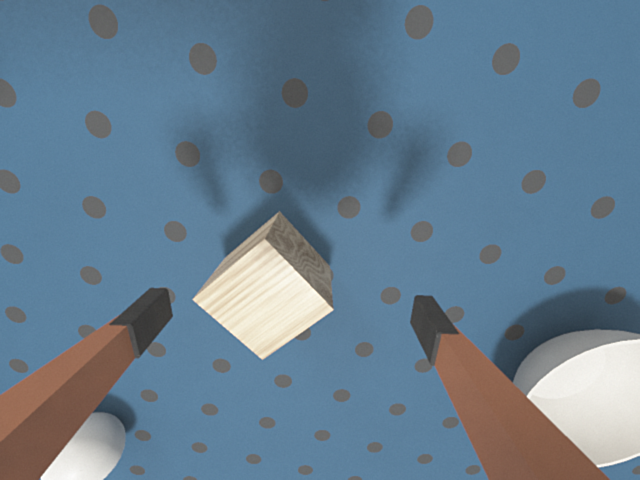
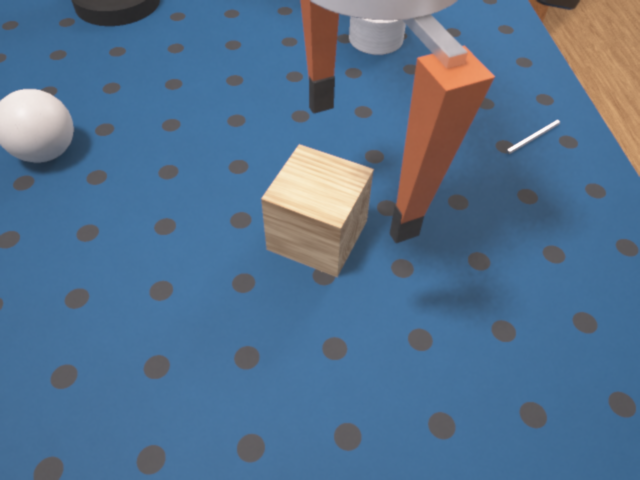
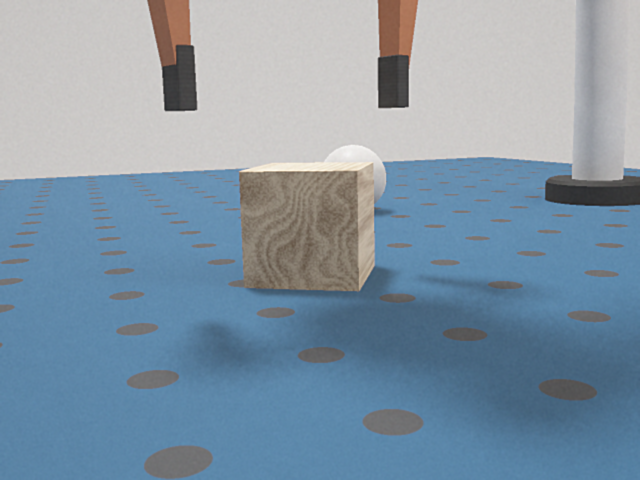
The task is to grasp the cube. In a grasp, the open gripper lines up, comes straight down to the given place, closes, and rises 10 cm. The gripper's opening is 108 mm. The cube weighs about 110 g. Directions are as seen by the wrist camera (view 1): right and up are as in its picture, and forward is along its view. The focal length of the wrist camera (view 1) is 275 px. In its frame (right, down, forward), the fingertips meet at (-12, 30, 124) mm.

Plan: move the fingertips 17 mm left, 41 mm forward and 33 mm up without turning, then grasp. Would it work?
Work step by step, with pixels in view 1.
Open fingertips: (180, 232) and (361, 237)
Their height above the table: 35 mm
Way in: clear.
The fingers overlap it by 21 mm from their tips.
They meet a corner or a slope.
That's too steep for friction to hold.
Answer: No

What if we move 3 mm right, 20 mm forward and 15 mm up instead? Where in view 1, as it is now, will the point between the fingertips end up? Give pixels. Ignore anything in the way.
(300, 268)

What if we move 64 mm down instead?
(292, 448)

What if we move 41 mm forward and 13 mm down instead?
(299, 310)

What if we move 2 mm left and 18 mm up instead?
(288, 265)

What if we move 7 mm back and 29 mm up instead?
(290, 241)

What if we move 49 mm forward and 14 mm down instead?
(300, 309)

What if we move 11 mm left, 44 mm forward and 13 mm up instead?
(281, 267)

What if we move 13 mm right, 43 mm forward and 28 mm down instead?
(321, 335)
